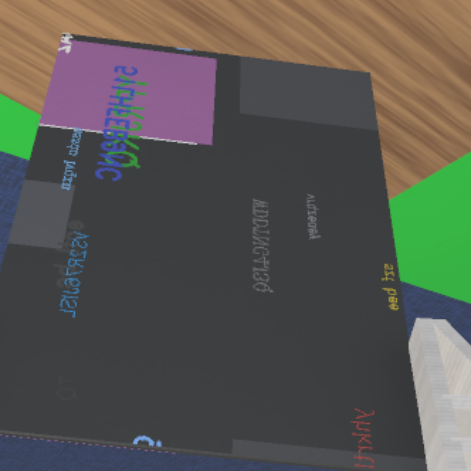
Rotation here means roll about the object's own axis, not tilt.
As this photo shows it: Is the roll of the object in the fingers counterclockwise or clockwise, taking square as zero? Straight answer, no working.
Clockwise
